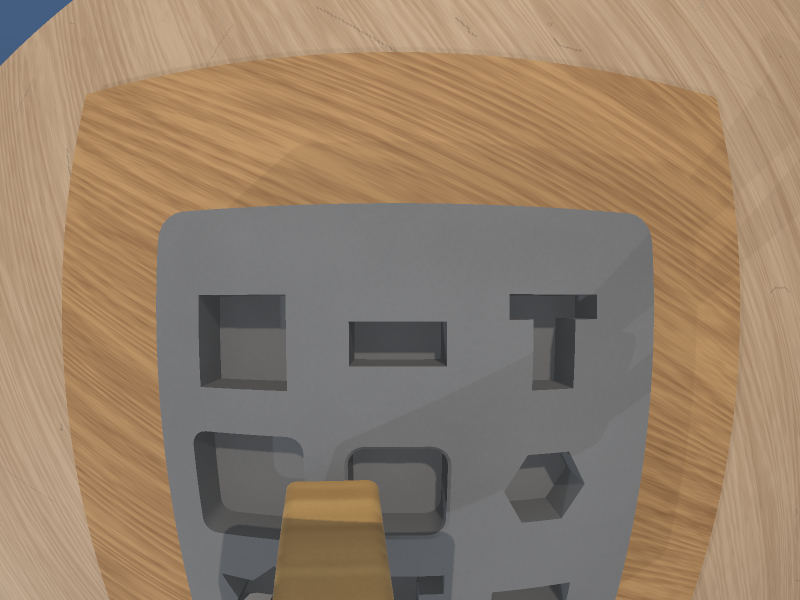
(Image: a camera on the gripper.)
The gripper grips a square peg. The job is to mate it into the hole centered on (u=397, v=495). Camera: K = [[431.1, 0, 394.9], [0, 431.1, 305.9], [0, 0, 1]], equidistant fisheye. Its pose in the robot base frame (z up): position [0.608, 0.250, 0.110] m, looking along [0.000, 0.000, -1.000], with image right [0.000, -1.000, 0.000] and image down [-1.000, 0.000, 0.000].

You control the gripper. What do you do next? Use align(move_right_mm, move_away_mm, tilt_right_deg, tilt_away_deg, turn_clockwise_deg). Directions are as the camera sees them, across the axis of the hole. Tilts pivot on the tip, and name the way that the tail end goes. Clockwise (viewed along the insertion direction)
align(12.9, -5.0, -9, -15, 0)
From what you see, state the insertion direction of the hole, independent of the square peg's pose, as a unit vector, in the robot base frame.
[0.00, 0.00, -1.00]
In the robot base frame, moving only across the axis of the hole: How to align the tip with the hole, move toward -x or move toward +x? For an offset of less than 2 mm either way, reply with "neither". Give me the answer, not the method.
+x
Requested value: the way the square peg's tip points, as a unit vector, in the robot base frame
[0.28, 0.12, -0.95]
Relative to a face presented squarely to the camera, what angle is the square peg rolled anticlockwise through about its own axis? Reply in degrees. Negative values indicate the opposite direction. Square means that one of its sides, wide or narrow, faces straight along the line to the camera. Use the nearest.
3.4
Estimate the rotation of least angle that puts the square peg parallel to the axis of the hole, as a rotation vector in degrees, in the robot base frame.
[-7, 16, 0]
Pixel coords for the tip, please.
(334, 514)
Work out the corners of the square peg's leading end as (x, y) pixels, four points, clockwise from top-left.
(285, 481), (378, 479), (378, 541), (295, 543)
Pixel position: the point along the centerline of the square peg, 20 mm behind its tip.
(335, 587)
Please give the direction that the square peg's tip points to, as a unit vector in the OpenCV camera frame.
[-0.12, -0.28, 0.95]
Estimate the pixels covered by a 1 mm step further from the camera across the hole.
4.1
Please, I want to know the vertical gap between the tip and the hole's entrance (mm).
3.7 mm
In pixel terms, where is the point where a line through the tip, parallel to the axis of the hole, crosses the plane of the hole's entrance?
(336, 506)
